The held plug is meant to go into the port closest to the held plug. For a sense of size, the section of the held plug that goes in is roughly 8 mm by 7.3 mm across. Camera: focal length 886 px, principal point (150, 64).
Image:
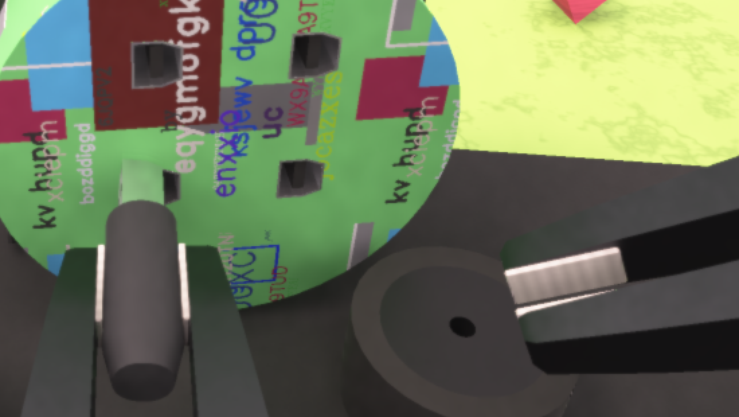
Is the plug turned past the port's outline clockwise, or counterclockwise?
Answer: clockwise
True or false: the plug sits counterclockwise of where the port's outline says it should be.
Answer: False.
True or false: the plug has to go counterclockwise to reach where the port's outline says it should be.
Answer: True.
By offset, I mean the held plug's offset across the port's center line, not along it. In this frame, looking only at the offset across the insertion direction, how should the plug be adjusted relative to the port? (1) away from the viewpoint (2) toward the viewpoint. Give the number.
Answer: 1
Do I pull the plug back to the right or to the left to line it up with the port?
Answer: right
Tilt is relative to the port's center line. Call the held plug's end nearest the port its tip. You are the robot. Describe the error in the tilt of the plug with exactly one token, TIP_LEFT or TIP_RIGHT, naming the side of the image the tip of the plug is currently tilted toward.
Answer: TIP_RIGHT
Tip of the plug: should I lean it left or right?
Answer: Left.
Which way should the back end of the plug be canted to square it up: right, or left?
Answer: It should be canted right.
